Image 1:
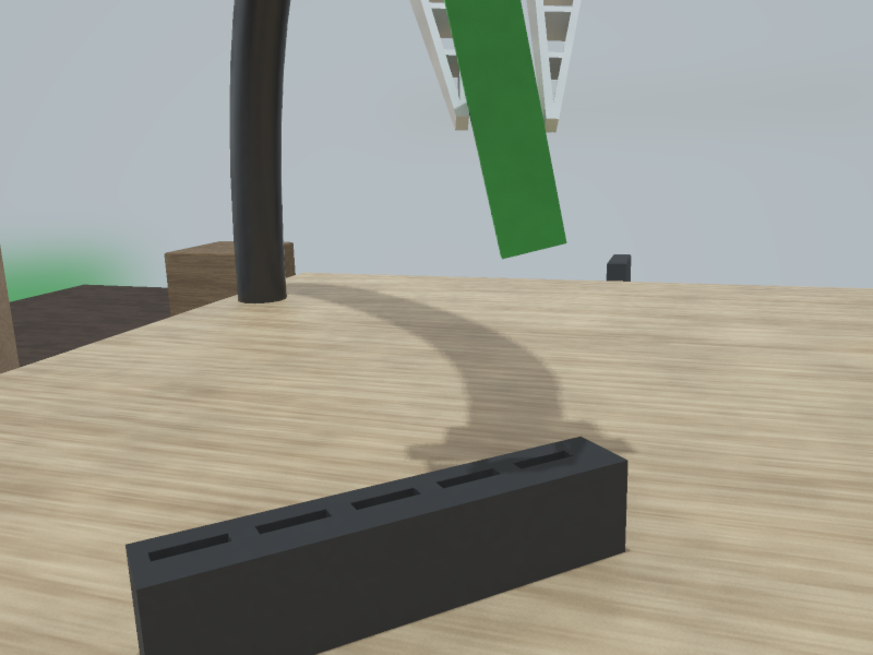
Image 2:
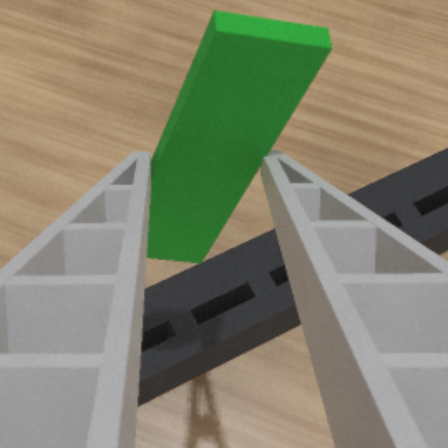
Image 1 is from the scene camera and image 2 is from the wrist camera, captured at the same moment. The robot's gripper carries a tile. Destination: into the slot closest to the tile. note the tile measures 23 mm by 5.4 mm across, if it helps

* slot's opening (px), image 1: (543, 459)
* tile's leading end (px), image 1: (533, 249)
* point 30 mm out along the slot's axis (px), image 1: (543, 383)
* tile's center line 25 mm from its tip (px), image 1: (519, 179)
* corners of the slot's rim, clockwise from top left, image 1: (512, 463), (564, 450), (573, 455), (521, 468)
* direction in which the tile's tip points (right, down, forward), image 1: [0.24, 0.92, 0.33]
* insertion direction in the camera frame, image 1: [0.03, 0.97, 0.23]
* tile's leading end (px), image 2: (159, 250)
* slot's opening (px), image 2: (142, 342)
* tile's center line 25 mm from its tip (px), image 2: (183, 204)
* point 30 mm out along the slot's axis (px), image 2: (142, 315)
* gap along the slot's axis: 80 mm
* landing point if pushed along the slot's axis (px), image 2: (154, 335)
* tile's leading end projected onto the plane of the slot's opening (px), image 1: (532, 462)
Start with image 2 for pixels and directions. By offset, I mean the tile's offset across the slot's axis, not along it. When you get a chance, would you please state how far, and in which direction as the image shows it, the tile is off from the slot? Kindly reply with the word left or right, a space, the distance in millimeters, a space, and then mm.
right 4 mm
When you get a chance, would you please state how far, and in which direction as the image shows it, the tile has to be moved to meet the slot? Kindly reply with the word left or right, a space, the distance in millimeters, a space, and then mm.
left 4 mm
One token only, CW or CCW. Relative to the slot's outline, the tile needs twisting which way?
CCW
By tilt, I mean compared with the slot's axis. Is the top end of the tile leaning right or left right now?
Right
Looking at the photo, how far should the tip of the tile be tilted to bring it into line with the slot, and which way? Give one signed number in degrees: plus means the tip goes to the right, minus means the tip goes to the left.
12°
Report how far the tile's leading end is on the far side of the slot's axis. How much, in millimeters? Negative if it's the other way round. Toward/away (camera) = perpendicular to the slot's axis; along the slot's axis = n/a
2
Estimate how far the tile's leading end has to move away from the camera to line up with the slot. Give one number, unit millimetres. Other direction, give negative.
-2
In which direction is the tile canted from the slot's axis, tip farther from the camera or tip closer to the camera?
closer
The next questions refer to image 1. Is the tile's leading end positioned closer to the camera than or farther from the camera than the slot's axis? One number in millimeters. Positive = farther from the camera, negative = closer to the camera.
-3
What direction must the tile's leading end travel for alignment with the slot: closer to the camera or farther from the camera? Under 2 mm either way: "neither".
farther
